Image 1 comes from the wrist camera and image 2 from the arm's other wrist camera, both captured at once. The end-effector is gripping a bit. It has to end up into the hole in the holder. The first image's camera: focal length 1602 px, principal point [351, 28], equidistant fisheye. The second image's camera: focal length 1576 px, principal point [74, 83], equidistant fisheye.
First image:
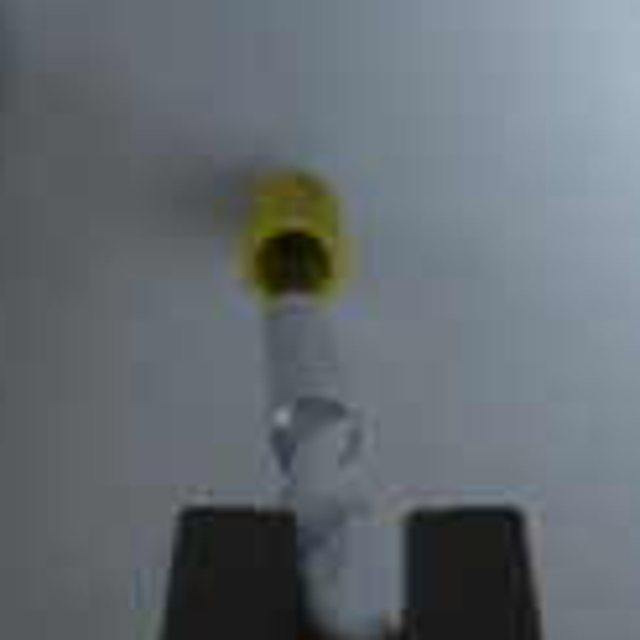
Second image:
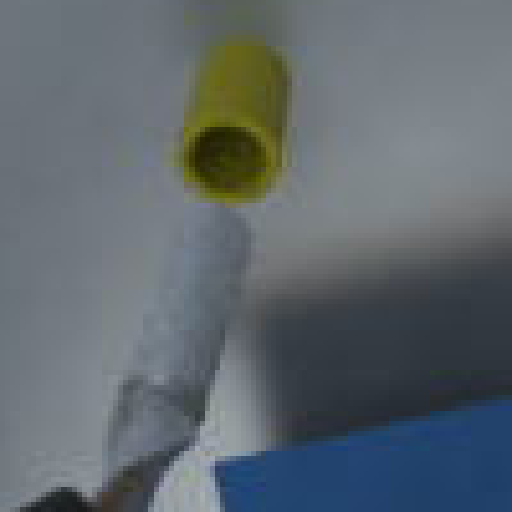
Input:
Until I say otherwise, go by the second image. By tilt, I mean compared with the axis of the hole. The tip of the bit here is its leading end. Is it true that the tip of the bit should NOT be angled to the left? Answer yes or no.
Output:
no
